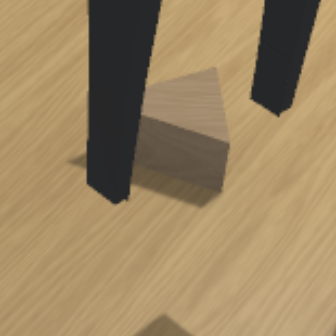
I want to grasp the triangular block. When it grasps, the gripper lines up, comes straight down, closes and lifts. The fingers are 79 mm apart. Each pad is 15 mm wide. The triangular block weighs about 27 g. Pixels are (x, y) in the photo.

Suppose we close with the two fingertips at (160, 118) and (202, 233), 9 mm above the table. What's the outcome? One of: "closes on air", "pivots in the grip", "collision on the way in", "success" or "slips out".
collision on the way in
